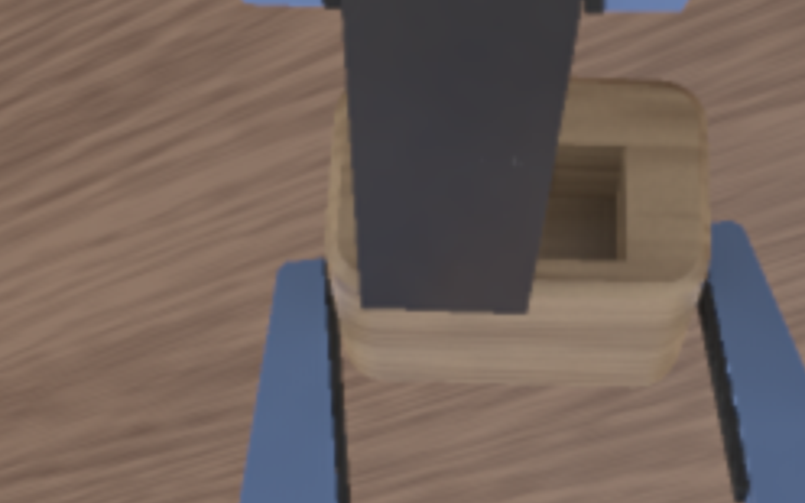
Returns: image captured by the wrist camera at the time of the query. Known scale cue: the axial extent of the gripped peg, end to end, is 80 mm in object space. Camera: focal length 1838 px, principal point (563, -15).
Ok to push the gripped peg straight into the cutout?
No. Shift the gripped peg 11 mm to the right and 12 mm away from the viewer. Then slide it straight in.
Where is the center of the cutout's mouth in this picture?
(545, 200)
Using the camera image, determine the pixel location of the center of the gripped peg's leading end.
(446, 256)
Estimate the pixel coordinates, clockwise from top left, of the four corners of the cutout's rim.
(466, 141), (626, 146), (626, 261), (461, 257)
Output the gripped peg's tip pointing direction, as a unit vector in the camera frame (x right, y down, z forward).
[-0.08, 0.48, 0.87]
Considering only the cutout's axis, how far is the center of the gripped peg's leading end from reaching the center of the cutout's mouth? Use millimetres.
12 mm
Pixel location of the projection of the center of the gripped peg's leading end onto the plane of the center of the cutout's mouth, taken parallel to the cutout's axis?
(447, 290)
